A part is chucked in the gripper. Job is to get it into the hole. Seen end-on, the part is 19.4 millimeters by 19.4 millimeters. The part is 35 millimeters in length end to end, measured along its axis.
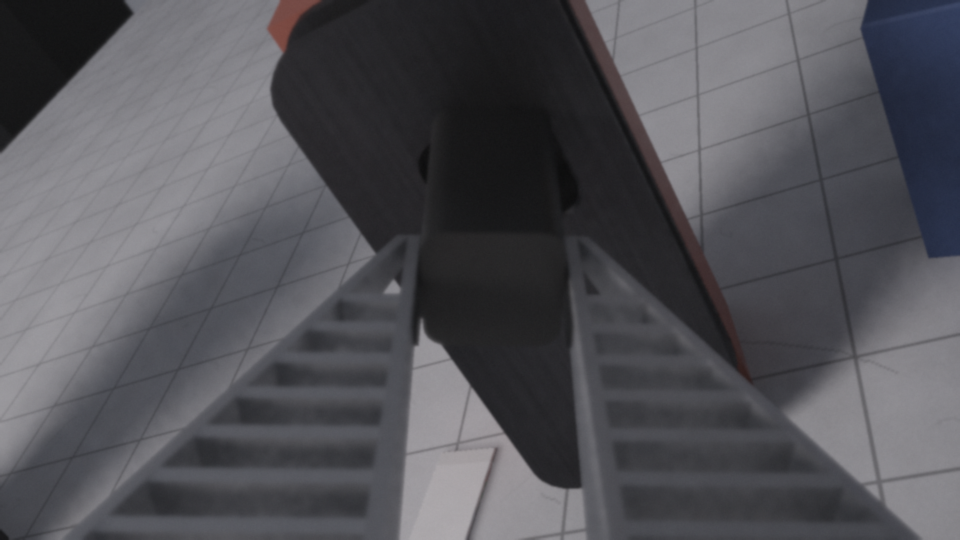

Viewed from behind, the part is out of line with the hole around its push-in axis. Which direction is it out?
Clockwise
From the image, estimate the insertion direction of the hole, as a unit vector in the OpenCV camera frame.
[0.01, -0.59, 0.80]
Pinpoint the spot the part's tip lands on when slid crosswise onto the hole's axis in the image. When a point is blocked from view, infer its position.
[501, 180]
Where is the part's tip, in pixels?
[491, 161]
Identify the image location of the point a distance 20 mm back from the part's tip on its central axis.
[492, 228]
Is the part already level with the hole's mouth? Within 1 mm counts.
Yes
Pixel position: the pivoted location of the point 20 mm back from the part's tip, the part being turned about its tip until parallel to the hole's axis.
[492, 228]
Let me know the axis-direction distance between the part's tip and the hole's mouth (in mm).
0 mm
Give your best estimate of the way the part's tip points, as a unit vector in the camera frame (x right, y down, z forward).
[0.01, -0.59, 0.80]
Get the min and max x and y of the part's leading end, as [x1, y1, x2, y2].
[431, 107, 553, 210]
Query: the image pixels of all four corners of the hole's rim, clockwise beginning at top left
[411, 155], [531, 99], [587, 204], [473, 252]
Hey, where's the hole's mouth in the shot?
[501, 180]
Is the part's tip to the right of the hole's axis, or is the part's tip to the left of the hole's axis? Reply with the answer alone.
Left
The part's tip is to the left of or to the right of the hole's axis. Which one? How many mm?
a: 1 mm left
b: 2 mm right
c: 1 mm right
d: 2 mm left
d
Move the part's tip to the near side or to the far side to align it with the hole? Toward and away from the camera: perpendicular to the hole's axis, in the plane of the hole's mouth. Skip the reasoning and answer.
Far side
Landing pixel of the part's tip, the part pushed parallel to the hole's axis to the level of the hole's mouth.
[491, 160]
